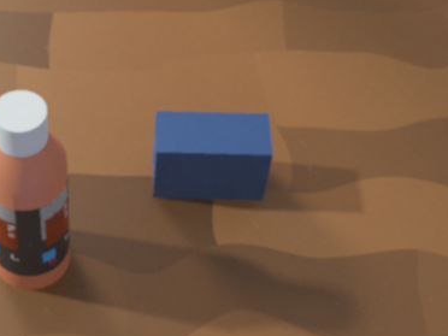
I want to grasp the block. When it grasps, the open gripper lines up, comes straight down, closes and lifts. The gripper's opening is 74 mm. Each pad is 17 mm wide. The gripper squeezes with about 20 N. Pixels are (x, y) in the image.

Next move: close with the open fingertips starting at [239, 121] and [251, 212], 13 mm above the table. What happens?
It's held firmly, and lifts cleanly.
